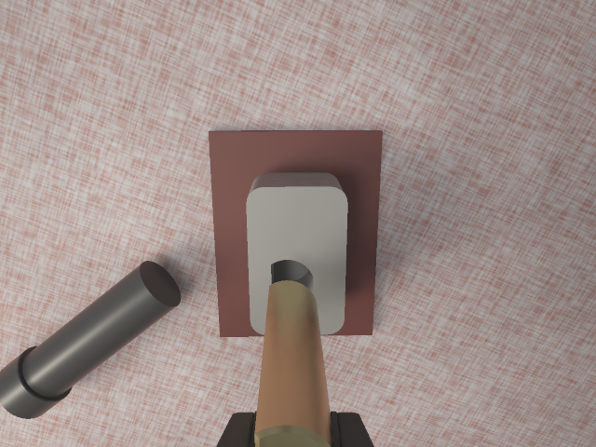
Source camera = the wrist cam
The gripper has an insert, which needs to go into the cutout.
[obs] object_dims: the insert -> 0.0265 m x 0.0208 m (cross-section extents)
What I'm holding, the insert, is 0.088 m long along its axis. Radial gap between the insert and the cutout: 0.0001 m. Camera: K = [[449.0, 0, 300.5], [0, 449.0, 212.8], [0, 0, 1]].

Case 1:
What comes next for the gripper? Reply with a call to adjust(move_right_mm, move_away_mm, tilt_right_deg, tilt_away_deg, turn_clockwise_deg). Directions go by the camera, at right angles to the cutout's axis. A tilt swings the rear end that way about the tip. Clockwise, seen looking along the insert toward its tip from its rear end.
adjust(0.0, 0.0, 0, 0, 0)

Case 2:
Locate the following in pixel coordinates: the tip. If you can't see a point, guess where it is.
(286, 306)

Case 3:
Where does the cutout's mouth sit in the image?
(287, 285)

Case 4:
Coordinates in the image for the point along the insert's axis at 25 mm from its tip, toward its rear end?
(286, 337)

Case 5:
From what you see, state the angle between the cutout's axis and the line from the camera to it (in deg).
25

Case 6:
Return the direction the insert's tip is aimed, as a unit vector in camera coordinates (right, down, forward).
[-0.03, -0.28, 0.96]

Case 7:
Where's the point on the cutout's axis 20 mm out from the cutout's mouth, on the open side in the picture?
(286, 304)

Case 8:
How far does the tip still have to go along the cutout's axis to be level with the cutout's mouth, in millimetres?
22.2 mm

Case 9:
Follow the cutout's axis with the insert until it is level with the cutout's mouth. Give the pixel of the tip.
(287, 285)

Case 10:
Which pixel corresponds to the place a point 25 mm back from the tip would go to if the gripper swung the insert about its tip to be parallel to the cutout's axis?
(286, 337)
